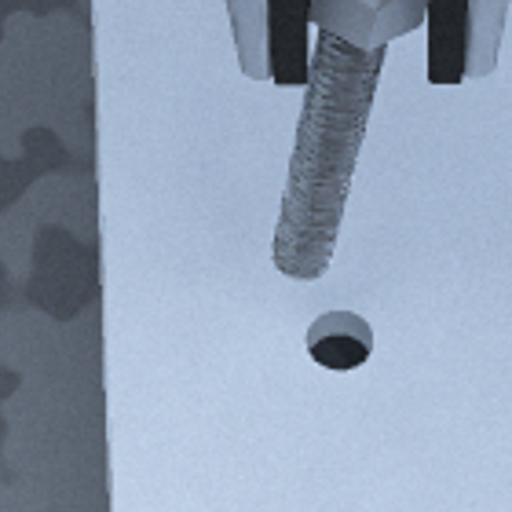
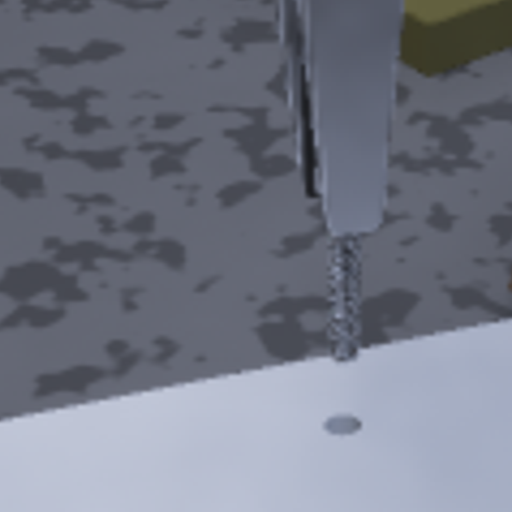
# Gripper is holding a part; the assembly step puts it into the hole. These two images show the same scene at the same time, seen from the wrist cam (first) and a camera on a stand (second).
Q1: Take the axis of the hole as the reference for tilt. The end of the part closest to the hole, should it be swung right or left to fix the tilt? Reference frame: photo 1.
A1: It should be swung right.
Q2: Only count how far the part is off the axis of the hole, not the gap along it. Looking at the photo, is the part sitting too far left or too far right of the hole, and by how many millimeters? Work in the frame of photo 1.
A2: Too far left, 3.4 mm
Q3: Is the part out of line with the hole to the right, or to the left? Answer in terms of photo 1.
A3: left
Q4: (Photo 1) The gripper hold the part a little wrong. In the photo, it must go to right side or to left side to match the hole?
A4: Right side
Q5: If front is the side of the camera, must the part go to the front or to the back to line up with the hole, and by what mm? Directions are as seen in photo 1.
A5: To the front, 1.2 mm.
